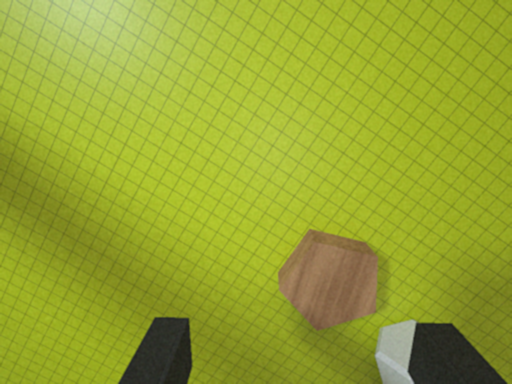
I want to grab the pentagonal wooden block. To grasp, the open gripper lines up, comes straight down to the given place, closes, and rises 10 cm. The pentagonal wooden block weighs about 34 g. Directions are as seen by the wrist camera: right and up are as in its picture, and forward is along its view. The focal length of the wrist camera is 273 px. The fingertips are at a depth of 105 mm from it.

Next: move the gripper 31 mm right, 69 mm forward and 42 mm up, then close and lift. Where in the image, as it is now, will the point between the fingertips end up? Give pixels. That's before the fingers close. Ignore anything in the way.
[330, 217]

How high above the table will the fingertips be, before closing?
7 mm

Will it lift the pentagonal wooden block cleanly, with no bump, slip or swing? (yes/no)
no

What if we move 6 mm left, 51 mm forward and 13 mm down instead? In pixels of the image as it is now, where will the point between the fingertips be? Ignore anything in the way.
[275, 317]

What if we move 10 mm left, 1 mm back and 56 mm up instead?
[273, 200]

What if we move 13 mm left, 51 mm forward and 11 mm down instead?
[263, 313]

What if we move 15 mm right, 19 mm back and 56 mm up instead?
[357, 200]
